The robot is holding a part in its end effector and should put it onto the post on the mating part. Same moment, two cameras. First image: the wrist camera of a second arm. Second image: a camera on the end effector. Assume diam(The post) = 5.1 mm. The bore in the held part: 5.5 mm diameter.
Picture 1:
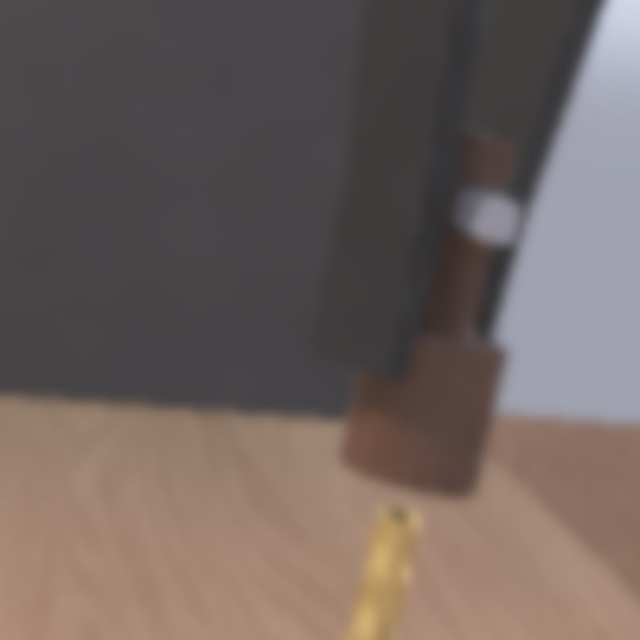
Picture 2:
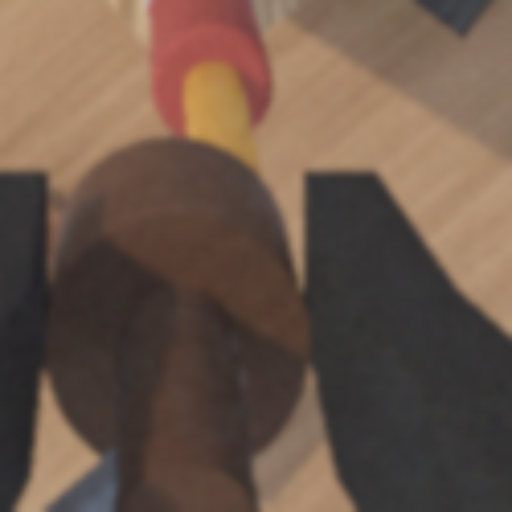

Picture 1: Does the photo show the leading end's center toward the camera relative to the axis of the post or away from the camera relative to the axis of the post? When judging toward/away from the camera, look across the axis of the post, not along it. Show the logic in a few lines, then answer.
Picture 1: leading end at (406, 476), post at (401, 507)
Picture 2: leading end at (171, 253), post at (231, 206)
Let g be the gap along the axis, d the offset away from picture 1's camera, and s the offset to the right in picture 1
s ≈ -0.2 mm
In picture 1 it looks 3.4 mm out along the axis: 0.98 g + 0.2 d = 3.4
In picture 2 it looks -4.4 mm across the axis (right is positive): 0.96 d + 0.26 s = -4.4
Solving: g = 4.4 mm, d = -4.5 mm
Answer: Toward
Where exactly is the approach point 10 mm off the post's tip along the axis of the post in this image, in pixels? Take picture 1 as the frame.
(421, 420)
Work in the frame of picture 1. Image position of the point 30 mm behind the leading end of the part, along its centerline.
(467, 211)
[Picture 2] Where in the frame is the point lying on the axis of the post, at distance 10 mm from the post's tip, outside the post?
(238, 257)
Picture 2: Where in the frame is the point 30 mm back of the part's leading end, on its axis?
(183, 453)
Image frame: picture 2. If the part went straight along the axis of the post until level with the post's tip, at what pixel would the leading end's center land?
(170, 230)
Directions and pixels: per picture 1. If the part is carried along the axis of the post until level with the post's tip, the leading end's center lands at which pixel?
(397, 515)
